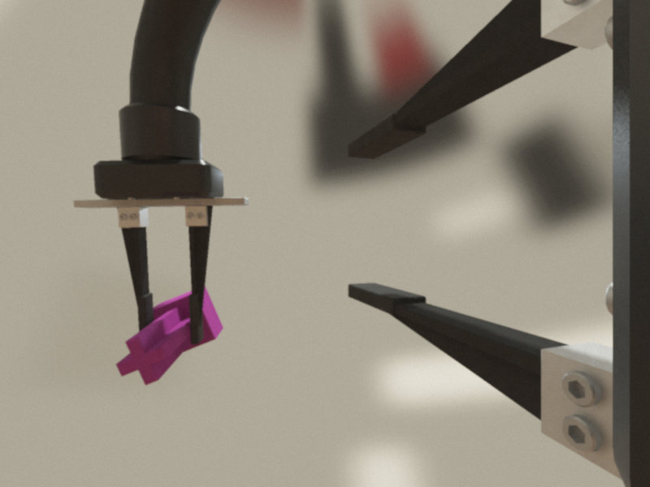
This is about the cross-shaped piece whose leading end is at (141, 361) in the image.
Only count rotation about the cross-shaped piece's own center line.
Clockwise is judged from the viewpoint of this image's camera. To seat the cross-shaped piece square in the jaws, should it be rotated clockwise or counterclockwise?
clockwise
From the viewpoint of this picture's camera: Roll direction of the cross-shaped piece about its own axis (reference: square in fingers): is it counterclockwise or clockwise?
counterclockwise
